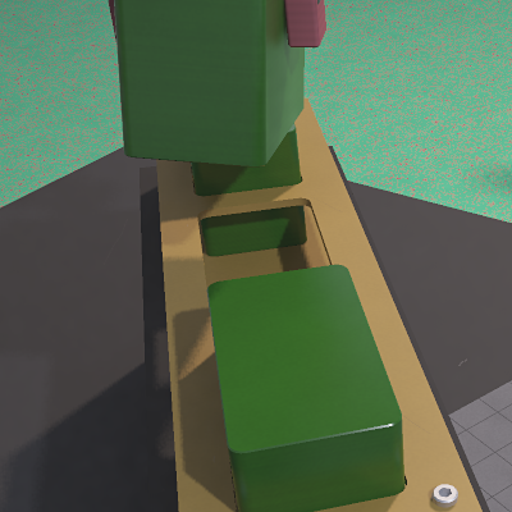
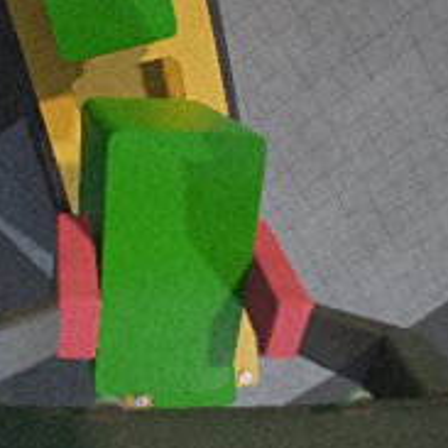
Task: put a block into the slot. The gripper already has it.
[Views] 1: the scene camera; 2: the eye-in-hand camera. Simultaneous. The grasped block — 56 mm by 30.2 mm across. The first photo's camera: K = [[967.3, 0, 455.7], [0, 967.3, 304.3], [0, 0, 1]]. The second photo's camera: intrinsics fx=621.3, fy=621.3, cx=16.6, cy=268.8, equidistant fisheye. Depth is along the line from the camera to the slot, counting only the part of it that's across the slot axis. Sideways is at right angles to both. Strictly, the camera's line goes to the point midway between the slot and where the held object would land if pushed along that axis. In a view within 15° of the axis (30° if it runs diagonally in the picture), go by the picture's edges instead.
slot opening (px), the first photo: [265, 253]
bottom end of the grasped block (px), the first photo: [223, 129]
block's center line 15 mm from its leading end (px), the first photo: [221, 65]
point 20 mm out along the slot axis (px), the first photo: [256, 182]
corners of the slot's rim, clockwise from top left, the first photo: [196, 211], [308, 196], [345, 302], [211, 323]
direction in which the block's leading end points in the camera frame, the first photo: [-0.08, 0.91, 0.42]
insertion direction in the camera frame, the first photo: [0.00, 0.83, 0.55]
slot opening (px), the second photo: [145, 157]
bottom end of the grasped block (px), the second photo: [138, 211]
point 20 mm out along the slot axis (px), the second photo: [155, 187]
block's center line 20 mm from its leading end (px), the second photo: [158, 242]
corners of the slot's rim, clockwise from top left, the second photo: [68, 80], [177, 54], [210, 226], [115, 248]
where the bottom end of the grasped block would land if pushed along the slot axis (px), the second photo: [124, 156]
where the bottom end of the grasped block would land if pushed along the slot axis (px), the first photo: [241, 253]
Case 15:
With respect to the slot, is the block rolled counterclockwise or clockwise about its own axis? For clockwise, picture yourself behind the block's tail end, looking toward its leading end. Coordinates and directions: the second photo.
clockwise
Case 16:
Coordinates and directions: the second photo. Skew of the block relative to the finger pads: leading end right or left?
left
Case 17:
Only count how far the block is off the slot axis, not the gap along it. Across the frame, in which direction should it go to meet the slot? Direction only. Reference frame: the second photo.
right
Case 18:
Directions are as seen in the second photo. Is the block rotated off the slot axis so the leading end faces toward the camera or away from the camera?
away
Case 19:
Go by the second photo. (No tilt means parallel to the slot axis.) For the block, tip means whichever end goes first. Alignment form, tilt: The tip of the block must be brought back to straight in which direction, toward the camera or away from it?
The tip must be brought back 7° toward the camera.
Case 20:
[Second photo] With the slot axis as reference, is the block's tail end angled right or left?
right
